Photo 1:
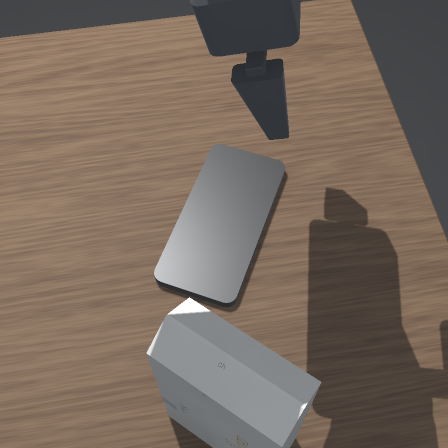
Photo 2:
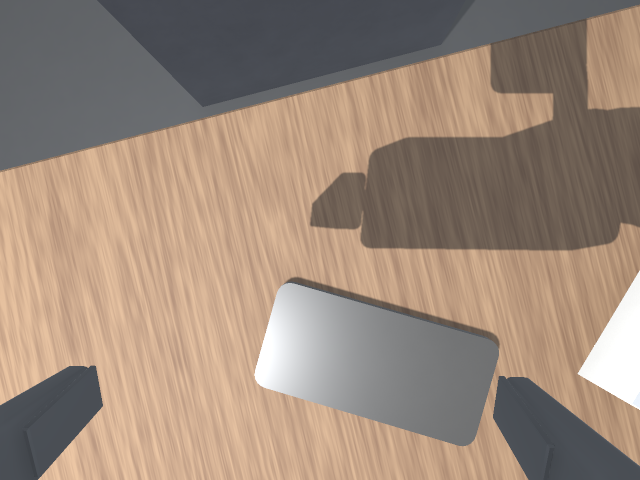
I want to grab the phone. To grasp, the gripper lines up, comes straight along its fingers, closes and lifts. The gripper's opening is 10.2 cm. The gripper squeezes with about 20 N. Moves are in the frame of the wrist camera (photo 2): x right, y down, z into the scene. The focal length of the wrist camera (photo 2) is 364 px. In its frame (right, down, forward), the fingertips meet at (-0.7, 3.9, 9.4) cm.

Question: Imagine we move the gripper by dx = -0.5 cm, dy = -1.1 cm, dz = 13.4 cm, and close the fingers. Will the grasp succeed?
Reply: No
